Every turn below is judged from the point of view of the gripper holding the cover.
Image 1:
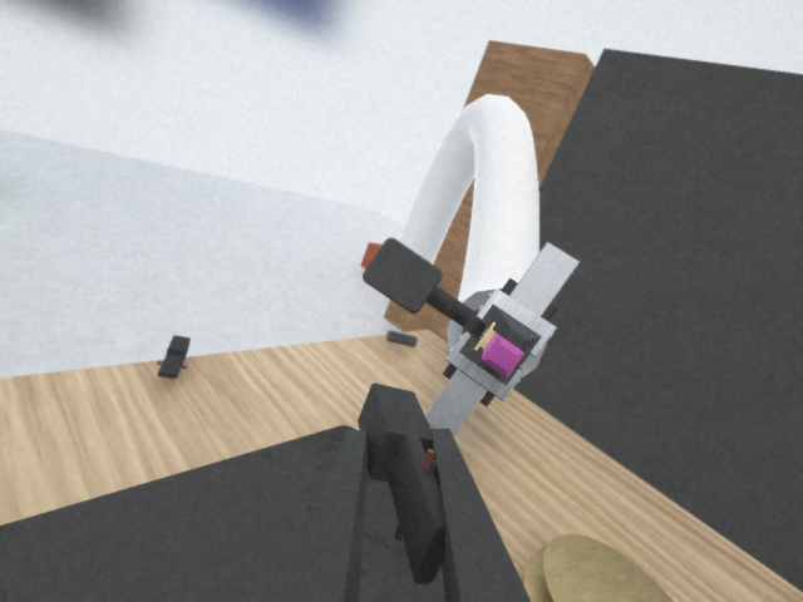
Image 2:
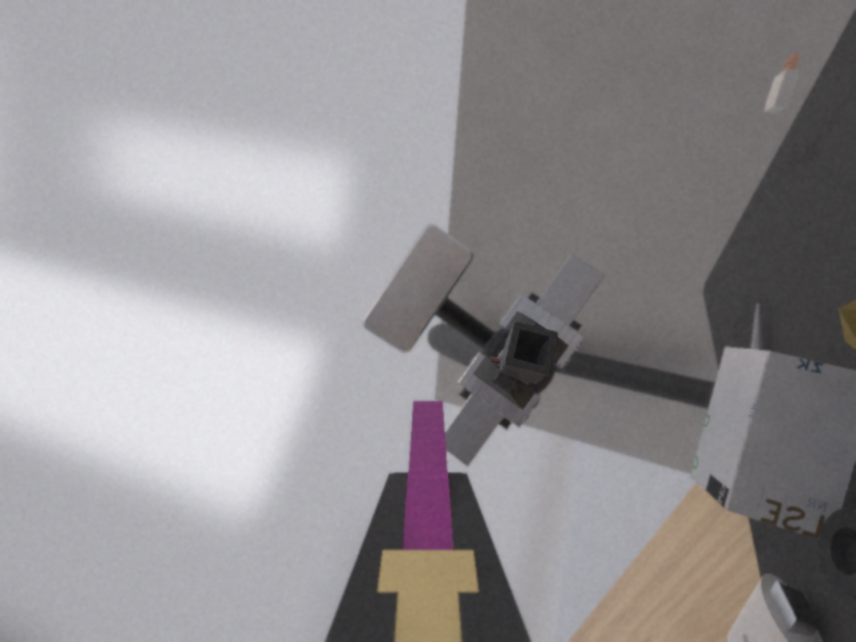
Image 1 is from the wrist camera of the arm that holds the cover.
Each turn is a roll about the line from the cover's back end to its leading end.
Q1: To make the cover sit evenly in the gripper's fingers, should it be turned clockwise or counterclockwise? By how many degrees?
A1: counterclockwise, 22°
